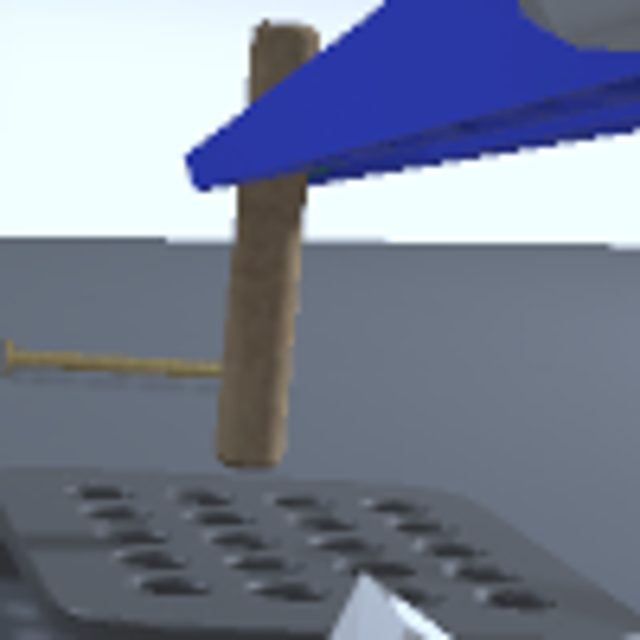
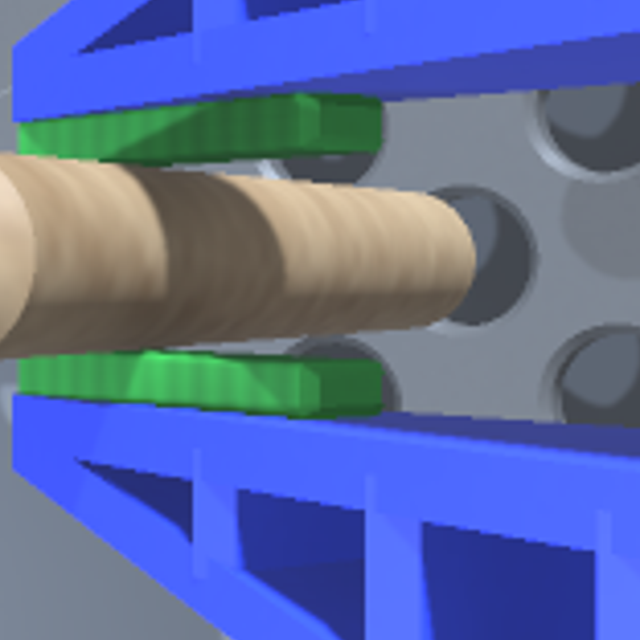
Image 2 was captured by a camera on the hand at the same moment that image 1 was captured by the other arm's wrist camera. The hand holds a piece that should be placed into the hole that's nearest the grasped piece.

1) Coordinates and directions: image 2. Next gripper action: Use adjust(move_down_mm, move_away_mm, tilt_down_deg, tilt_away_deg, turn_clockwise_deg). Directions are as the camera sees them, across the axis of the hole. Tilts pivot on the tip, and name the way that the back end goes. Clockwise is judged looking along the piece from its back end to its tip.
adjust(0.0, 0.0, 0, 0, 0)
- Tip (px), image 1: (247, 466)
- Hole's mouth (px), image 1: (240, 540)
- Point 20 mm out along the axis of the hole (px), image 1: (256, 364)
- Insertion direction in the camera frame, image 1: [-0.09, 1.00, 0.04]
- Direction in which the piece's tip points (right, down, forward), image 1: [-0.09, 1.00, 0.04]
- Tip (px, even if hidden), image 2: (413, 260)
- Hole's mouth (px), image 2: (461, 261)
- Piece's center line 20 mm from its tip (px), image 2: (271, 259)
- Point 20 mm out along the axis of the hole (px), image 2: (337, 259)
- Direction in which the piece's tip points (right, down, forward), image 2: [0.56, 0.00, 0.83]
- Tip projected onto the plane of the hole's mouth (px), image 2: (461, 261)
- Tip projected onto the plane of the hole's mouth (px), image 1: (240, 540)
